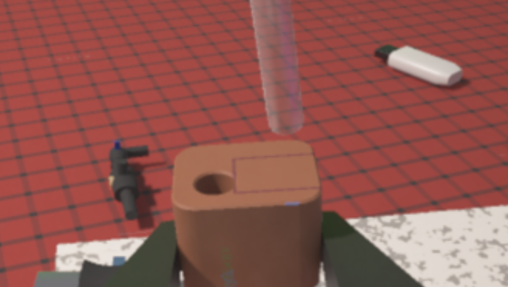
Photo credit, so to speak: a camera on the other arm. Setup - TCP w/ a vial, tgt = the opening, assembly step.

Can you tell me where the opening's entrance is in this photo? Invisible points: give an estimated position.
[215, 182]
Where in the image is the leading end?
[286, 125]
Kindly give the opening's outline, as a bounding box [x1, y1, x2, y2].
[194, 171, 235, 194]
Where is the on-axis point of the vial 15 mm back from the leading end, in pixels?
[279, 69]
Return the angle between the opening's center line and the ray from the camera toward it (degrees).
57
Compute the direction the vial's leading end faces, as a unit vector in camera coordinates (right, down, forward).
[0.18, 0.71, 0.68]
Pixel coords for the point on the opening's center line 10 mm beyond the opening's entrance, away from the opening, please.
[211, 141]
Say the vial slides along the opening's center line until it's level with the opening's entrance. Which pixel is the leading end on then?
[286, 127]
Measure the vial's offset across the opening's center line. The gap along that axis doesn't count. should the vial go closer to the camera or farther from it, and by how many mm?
closer to the camera, 22 mm
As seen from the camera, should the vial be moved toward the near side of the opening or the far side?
near
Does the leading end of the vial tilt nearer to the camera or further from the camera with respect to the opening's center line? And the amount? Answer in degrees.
7 degrees further
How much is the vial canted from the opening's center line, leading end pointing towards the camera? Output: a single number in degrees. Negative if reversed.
-7
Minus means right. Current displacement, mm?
-17 mm
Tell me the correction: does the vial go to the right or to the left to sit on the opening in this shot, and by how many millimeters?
To the left, 17 millimeters
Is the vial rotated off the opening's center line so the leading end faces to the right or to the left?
right
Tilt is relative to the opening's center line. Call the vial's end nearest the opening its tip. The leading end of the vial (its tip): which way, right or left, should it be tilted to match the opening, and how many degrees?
Left, 6°
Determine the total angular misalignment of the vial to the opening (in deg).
9
